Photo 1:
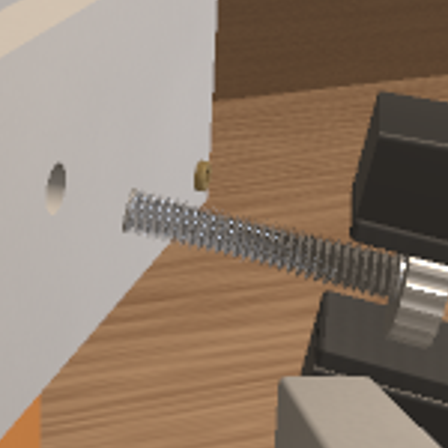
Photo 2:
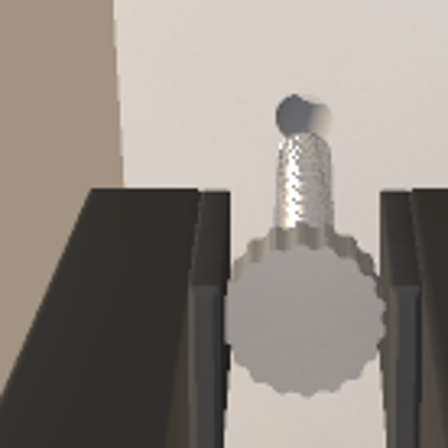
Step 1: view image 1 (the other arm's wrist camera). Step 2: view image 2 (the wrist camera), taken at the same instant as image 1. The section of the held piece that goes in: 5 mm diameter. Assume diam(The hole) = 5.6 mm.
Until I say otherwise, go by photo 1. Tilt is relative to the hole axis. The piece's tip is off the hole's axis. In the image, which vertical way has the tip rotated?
Up

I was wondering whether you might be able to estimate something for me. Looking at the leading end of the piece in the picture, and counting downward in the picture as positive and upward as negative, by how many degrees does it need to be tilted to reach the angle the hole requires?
+5°

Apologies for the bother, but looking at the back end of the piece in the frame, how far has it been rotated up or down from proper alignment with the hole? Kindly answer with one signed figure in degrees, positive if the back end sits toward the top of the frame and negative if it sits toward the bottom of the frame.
-5°

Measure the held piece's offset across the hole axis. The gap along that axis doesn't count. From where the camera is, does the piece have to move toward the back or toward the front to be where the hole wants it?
front

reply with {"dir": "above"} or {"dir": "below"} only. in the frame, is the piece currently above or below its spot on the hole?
{"dir": "below"}

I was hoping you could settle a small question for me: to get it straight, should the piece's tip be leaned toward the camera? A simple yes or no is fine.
No
